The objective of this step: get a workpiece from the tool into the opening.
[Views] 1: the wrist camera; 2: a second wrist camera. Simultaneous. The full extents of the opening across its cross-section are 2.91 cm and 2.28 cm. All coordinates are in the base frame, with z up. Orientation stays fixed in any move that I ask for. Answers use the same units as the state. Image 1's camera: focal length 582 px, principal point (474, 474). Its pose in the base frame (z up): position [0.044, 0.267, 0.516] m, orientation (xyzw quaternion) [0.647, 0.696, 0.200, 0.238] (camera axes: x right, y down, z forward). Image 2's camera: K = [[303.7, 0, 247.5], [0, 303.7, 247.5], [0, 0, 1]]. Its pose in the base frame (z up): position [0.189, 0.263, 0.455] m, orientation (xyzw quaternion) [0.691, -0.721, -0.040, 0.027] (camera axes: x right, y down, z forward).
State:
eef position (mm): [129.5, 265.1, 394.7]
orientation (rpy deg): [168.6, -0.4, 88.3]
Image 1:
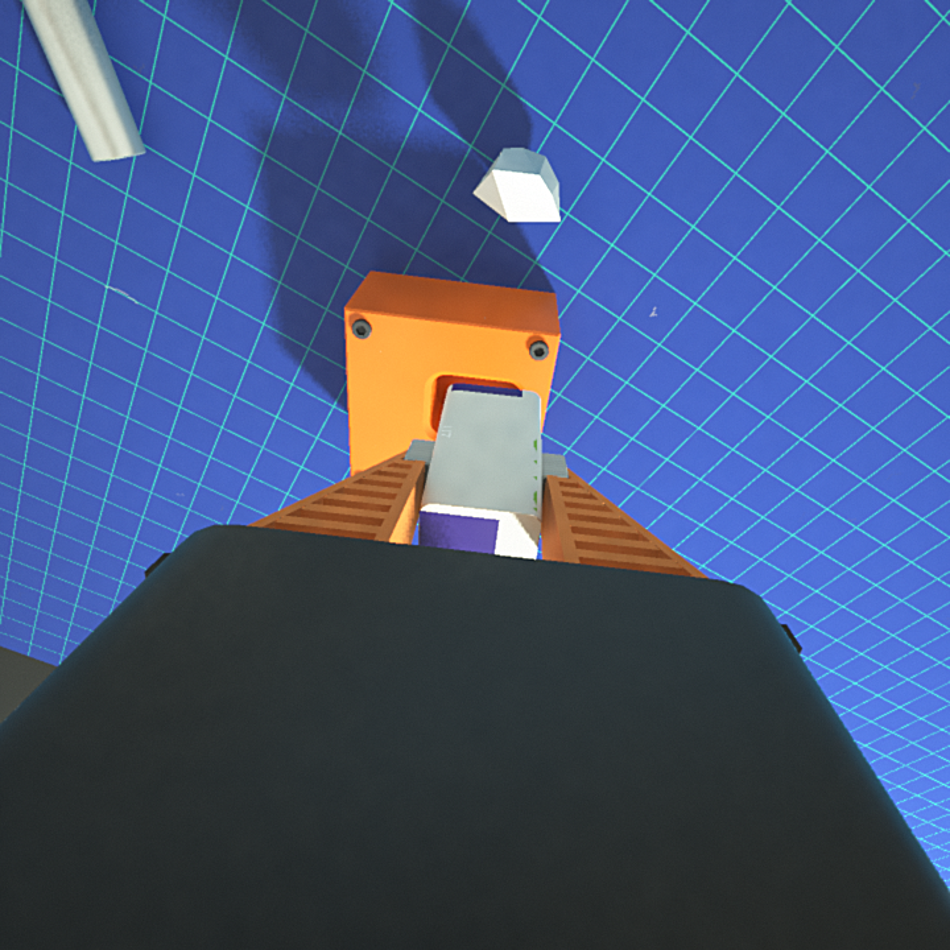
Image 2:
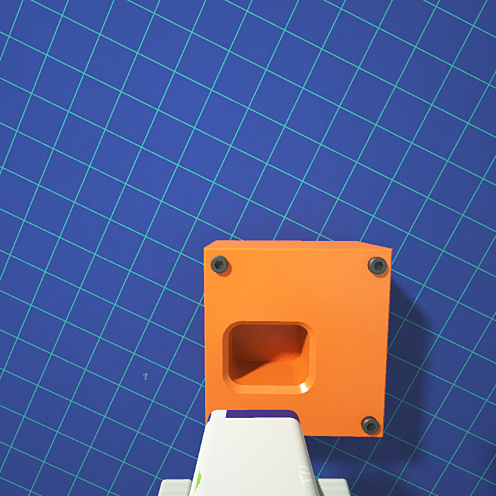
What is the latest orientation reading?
[168.6, -0.4, 88.3]
